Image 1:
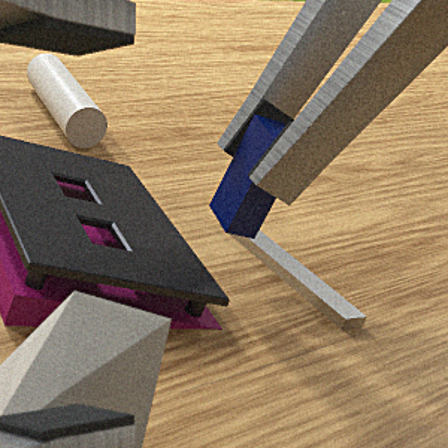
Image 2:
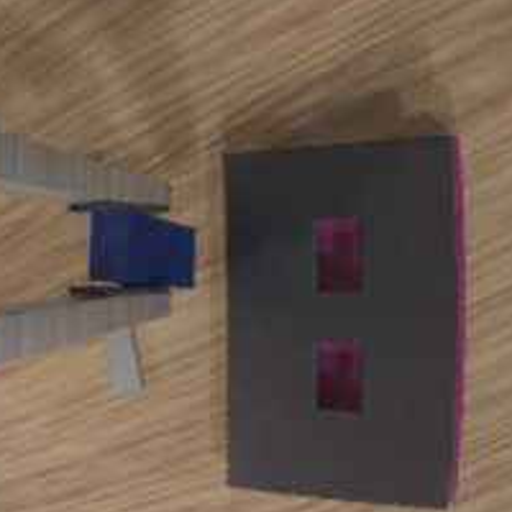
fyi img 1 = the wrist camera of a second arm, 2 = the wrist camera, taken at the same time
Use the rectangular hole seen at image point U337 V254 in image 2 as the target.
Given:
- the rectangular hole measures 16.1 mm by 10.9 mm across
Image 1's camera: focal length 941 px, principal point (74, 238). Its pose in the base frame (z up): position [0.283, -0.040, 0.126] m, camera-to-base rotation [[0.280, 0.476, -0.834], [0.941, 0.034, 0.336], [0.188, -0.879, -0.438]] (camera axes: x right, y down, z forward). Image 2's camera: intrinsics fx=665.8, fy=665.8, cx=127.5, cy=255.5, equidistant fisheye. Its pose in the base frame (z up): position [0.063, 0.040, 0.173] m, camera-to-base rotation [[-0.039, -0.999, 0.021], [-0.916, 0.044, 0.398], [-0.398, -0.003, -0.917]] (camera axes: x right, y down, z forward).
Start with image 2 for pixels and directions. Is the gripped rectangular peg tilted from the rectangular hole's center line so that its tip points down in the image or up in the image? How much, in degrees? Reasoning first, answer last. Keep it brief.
Tip at (178, 258)
30 mm back along its center line: (110, 245)
If it were straight, that would be at (109, 259)
The difference has a component of 13.4 px up in the image
At about 4.84 px/mm, that's 13.4 / 4.84 = 2.8 mm
Its rear end leans asin(2.8 / 30) = 5° that way, so its tip points down in the image
Final answer: down, 5 deg
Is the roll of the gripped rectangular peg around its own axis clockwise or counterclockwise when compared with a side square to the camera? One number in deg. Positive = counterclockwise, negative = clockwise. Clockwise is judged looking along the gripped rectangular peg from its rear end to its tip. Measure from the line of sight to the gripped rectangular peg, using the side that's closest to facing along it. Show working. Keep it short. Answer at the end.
Across its tip, its midline runs from (176, 288) to (179, 228)
Square to the camera, that would run from (172, 288) to (183, 229)
So it's rolled about 9° counterclockwise
Final answer: +9
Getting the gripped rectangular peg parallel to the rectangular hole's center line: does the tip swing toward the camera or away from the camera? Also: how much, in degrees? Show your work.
If it were straight, the gripped rectangular peg would be seen about 28° from end-on
It's seen about 28° from end-on
Its rear end leans 28 - 28 = 0°
Final answer: 0 deg
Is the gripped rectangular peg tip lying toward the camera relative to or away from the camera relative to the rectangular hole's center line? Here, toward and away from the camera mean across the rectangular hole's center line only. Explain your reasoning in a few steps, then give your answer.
Image 2: tip at (178, 258), rectangular hole at (337, 254)
Image 1: tip at (231, 222), rectangular hole at (103, 232)
Let g be the gap along the axis, d the offset away from image 2's camera, and s the offset downward in image 2
s ≈ 0.9 mm
In image 2 it looks 38.7 mm out along the axis: 0.25 g + 0.97 d - 0.01 s = 38.7
In image 1 it looks 16.5 mm out along the axis: 0.93 g + 0.15 d + 0.33 s = 16.5
Solving: g = 11.5 mm, d = 37.0 mm
Final answer: away
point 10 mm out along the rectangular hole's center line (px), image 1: (116, 201)
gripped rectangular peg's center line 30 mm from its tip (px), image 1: (277, 132)
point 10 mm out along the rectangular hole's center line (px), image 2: (326, 254)
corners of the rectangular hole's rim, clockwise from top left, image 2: (314, 221), (358, 219), (359, 288), (316, 288)
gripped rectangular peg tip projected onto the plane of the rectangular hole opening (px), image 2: (198, 258)
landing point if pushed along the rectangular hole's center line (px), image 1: (216, 255)
